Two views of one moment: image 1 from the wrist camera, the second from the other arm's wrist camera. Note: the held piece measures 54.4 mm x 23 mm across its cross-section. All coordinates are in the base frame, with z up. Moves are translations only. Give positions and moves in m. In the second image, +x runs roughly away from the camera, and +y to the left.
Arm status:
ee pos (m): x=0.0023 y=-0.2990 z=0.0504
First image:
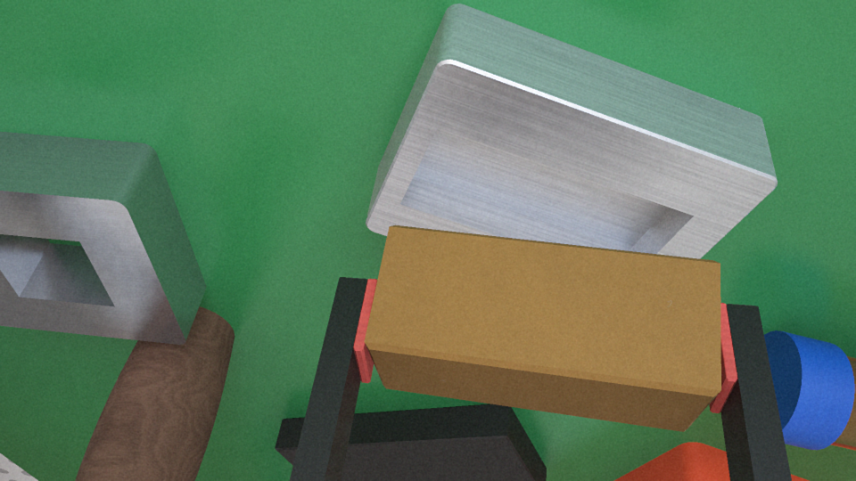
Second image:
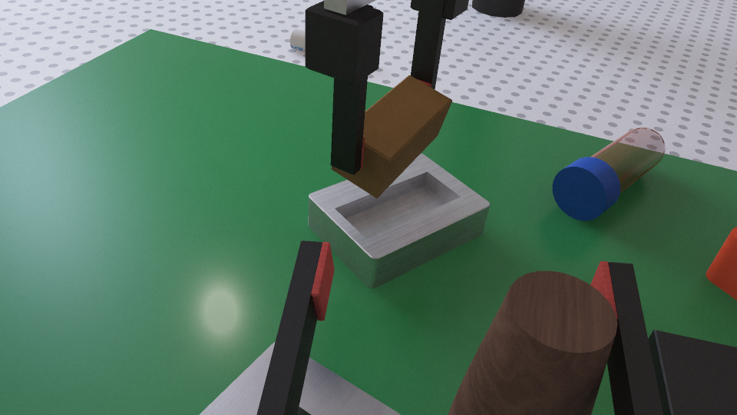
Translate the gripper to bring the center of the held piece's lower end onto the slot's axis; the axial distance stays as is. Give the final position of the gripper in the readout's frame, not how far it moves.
x=-0.0030 y=-0.3066 z=0.0504
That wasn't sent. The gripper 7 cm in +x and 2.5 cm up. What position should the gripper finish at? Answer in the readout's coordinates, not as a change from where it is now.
x=0.0723 y=-0.2990 z=0.0754
